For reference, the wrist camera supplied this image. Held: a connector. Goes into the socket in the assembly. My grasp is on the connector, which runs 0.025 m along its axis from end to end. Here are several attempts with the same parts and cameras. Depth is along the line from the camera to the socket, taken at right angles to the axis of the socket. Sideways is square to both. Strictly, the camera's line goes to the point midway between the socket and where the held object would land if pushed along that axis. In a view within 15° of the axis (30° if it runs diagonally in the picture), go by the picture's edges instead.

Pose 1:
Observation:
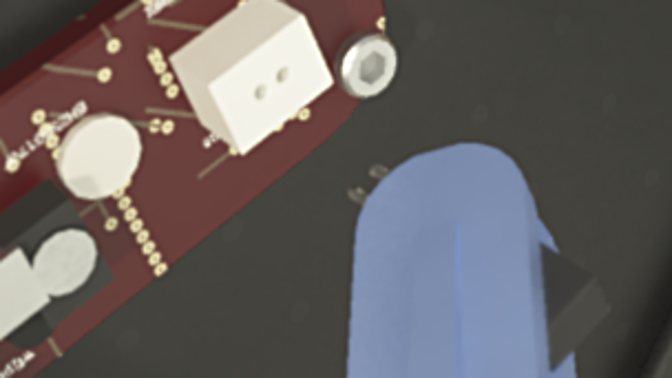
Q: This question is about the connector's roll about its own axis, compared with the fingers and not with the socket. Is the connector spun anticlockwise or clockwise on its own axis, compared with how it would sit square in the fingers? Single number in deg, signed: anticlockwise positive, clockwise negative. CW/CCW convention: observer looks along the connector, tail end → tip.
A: +2

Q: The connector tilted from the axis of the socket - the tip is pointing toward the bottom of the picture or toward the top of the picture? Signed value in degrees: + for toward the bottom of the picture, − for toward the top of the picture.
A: 0

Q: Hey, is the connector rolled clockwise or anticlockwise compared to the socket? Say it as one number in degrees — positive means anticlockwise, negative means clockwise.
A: +5

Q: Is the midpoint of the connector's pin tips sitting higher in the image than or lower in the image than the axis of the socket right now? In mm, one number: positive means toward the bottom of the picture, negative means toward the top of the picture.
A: +2
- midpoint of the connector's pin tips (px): [363, 180]
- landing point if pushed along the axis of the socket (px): [249, 102]
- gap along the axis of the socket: 18 mm

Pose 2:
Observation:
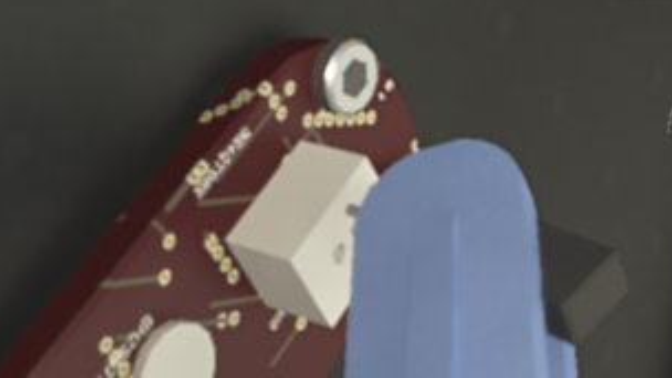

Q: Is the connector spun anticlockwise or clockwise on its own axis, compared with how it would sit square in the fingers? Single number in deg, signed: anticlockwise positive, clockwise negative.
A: -8

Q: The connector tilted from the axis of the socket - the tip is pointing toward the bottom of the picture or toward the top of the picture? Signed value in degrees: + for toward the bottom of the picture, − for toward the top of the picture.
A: -5

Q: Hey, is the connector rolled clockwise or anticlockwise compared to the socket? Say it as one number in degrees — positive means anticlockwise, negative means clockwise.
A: -10

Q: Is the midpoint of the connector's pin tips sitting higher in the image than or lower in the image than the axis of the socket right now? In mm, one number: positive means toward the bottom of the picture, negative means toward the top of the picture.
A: -3
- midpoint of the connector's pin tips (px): [361, 199]
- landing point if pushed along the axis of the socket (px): [357, 198]
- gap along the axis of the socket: 0 mm

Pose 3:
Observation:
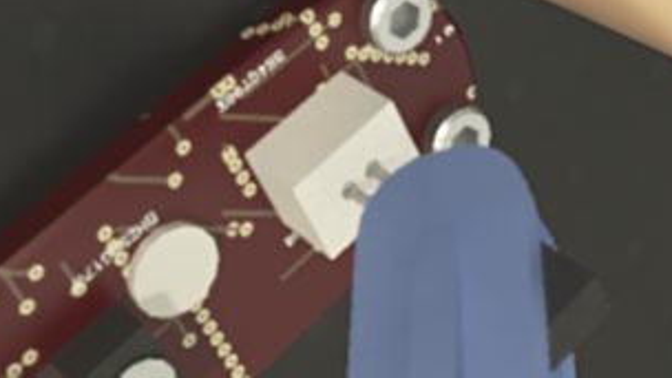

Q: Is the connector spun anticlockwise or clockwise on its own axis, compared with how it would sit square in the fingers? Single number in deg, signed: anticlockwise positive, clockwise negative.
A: 0

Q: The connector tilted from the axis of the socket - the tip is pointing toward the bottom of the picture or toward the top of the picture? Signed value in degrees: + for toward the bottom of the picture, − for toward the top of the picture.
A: 0

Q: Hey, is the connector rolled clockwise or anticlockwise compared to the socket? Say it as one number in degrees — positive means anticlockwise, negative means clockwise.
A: 0

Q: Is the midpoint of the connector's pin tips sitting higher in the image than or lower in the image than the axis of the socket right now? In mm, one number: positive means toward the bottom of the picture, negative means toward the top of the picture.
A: 0
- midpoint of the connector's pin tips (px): [363, 180]
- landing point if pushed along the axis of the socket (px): [362, 180]
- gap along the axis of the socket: 0 mm

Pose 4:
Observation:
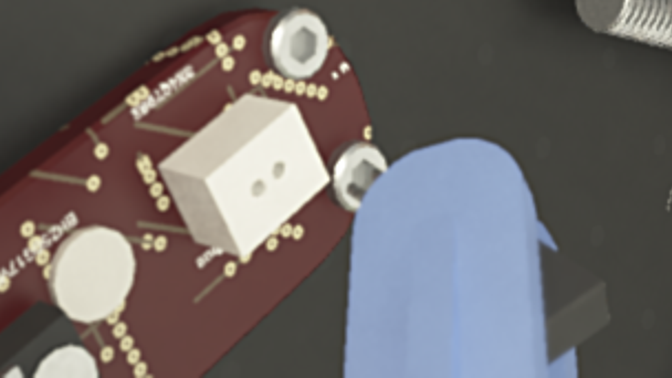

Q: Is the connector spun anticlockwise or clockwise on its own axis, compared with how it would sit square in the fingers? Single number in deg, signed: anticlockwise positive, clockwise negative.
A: -15

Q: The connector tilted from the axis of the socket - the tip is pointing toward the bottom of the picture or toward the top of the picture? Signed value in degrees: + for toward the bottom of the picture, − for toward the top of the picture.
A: -13

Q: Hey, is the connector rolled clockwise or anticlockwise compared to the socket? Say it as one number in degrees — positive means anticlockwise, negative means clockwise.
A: -8

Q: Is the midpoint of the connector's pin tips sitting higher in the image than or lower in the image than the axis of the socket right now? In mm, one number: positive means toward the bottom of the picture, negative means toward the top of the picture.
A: -2
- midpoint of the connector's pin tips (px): [363, 181]
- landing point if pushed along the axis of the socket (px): [269, 157]
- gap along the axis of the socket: 13 mm

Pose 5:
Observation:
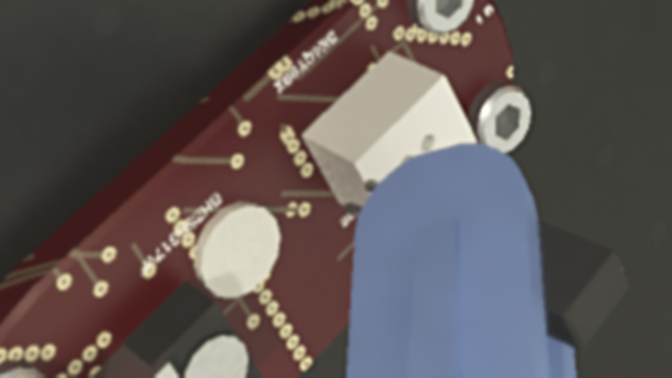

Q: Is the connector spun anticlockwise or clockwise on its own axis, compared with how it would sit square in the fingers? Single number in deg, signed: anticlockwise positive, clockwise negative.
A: 0

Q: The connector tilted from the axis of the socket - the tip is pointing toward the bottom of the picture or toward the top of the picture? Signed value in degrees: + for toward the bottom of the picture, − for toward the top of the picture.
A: +4

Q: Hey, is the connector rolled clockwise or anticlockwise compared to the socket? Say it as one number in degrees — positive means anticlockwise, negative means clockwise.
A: 0

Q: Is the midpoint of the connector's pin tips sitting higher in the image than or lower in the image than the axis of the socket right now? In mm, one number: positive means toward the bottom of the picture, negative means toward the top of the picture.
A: +5
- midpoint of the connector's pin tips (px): [359, 195]
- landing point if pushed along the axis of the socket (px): [357, 194]
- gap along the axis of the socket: 0 mm

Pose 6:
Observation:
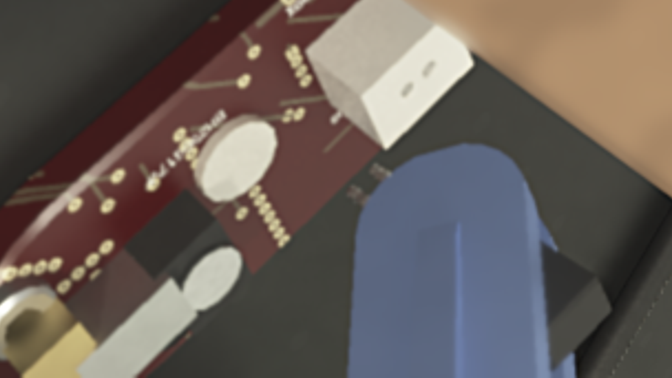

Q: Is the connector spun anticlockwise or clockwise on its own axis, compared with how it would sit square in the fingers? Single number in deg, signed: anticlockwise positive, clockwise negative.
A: 0

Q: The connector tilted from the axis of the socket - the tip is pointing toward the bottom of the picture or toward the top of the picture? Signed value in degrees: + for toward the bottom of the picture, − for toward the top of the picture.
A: +5

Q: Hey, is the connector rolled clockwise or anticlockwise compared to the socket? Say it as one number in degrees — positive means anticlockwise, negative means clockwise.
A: -4

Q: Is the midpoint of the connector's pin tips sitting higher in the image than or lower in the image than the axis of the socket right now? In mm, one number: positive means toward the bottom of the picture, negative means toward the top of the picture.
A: +9
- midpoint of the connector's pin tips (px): [363, 180]
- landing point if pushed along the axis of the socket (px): [336, 157]
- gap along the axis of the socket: 3 mm

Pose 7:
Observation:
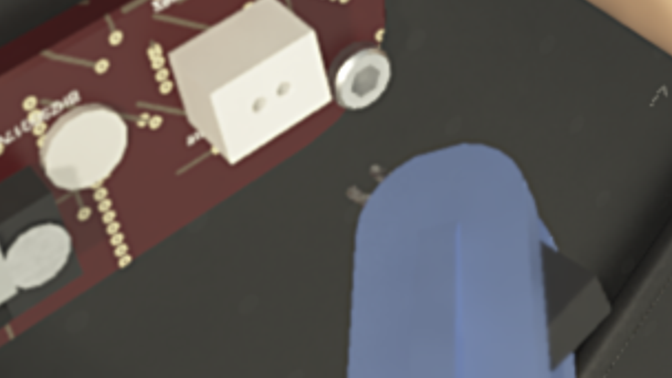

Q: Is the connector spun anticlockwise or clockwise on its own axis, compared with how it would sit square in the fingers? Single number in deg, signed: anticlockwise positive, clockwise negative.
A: 0

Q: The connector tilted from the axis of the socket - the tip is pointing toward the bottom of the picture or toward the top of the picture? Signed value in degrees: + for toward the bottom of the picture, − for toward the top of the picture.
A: +6

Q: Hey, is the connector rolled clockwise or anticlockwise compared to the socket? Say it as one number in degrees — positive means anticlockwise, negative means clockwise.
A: +8

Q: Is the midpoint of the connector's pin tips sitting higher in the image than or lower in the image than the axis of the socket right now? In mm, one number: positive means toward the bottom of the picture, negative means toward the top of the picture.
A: 0
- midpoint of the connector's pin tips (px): [363, 180]
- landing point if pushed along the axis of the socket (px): [271, 97]
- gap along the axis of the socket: 14 mm
